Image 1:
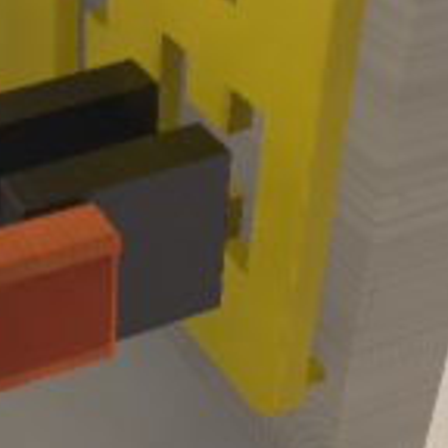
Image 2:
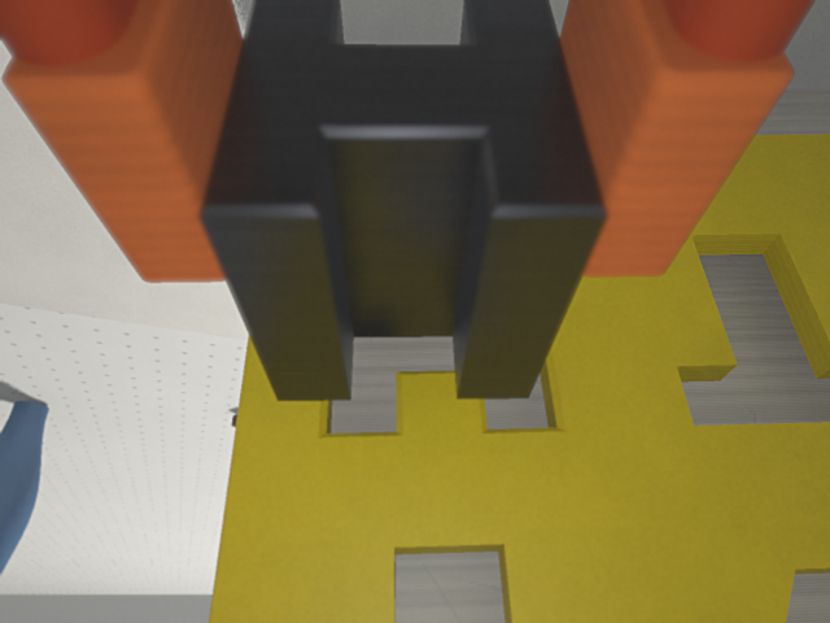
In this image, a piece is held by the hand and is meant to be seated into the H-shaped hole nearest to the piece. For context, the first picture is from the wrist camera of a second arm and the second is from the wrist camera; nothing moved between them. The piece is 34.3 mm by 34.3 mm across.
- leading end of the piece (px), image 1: (177, 179)
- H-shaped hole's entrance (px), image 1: (199, 151)
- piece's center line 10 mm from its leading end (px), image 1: (129, 193)
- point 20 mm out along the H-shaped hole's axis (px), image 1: (104, 177)
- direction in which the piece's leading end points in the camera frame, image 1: [0.94, -0.25, 0.25]
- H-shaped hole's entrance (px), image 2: (436, 326)
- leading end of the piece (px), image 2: (402, 299)
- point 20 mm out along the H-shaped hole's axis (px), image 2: (442, 253)
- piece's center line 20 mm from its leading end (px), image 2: (403, 208)
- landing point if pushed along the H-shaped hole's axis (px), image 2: (403, 324)
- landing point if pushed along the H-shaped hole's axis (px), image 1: (214, 169)
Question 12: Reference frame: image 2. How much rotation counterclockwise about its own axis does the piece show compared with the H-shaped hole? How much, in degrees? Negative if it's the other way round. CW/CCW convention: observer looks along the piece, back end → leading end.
-1
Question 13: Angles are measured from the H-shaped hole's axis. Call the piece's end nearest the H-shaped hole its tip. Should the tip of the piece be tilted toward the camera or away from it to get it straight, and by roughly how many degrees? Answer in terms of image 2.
Away from the camera, 2°
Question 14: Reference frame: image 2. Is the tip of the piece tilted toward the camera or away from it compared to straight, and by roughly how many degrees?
Toward the camera, 2°
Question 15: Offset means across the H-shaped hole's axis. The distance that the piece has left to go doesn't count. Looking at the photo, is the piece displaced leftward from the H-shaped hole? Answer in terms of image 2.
Yes
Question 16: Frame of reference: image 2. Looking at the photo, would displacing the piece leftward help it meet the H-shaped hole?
No
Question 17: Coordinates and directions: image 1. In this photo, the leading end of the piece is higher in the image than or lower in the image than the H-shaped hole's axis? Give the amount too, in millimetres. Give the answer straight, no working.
4 mm lower
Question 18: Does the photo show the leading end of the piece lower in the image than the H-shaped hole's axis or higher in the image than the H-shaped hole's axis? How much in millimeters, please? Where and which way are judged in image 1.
4 mm lower
